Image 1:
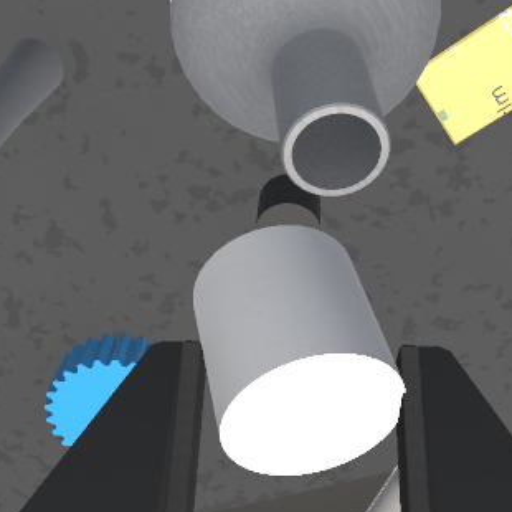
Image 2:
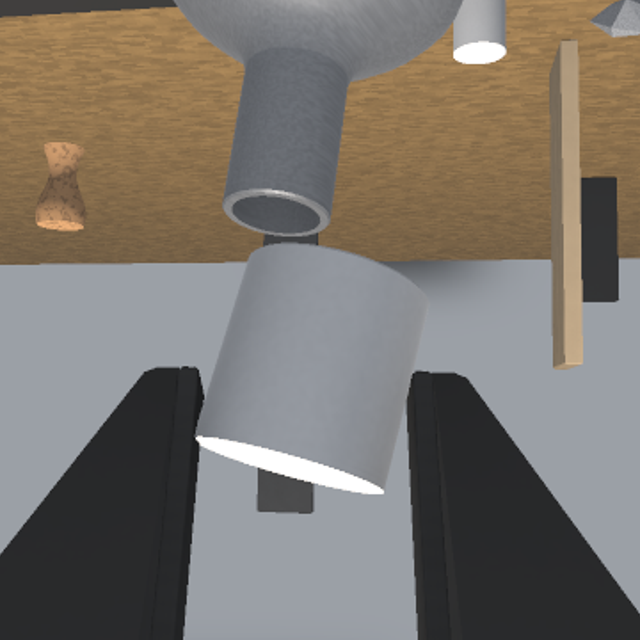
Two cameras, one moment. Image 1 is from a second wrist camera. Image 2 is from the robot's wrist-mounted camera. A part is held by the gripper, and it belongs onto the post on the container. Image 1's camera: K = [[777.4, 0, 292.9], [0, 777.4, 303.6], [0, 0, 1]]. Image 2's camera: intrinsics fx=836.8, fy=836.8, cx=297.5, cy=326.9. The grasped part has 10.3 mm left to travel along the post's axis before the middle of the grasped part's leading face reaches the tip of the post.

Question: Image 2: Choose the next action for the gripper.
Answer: Tilt the part's rear end 7.9 degrees right, pivoting on its leading end. Shift the part 7.2 mm left and 10.3 mm to the far side. Then guide it straight on.
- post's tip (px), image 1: (336, 153)
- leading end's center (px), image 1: (273, 288)
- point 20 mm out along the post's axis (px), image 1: (364, 277)
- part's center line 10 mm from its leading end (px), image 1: (294, 355)
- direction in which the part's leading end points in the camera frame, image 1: [-0.23, -0.69, 0.69]
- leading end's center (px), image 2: (338, 282)
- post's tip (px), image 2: (276, 215)
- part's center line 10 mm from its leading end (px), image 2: (311, 381)
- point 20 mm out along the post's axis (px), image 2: (249, 392)
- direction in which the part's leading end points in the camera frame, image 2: [0.27, -0.93, 0.26]
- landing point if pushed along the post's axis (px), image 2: (350, 184)
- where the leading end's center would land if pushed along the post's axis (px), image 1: (267, 227)
